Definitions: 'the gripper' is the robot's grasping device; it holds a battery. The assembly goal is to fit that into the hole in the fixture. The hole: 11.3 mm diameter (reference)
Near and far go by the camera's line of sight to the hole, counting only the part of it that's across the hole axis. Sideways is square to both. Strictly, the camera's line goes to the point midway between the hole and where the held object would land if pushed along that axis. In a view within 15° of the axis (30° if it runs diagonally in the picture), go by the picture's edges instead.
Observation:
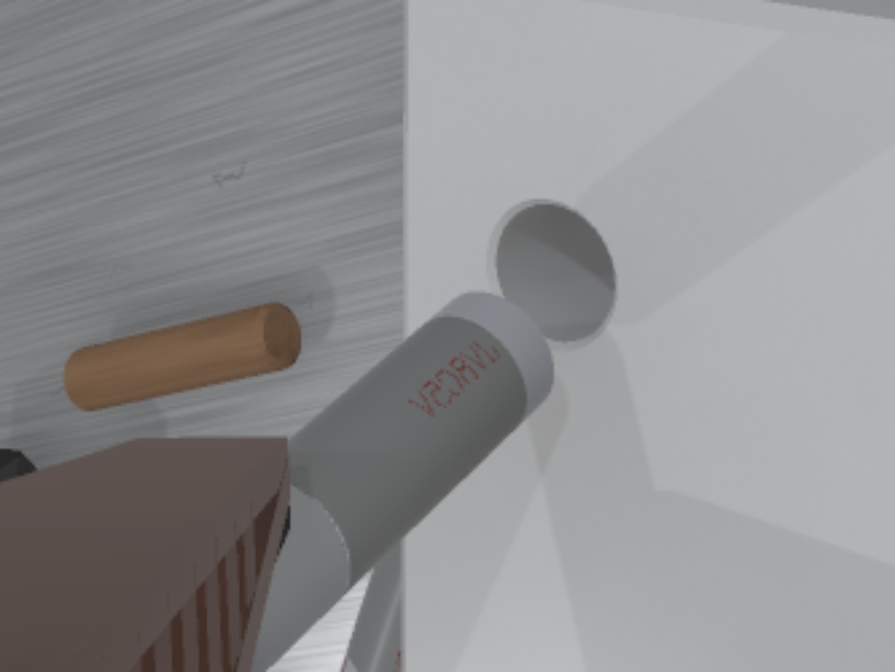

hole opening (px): [550, 275]
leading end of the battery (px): [498, 349]
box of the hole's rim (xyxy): [492, 205, 610, 343]
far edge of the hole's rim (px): [501, 300]
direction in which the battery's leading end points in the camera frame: [0.48, -0.35, 0.80]
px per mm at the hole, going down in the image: 12.6
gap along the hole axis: 7.7 mm
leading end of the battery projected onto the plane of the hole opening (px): [554, 320]
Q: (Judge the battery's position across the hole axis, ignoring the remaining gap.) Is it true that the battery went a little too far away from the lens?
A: Yes
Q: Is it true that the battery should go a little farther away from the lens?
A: No
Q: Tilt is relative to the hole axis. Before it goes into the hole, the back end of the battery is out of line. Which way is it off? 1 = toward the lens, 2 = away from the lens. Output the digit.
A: 2
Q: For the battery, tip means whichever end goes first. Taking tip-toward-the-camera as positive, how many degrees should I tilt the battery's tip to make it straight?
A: -6 degrees
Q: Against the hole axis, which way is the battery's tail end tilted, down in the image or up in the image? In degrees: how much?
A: down, 11°
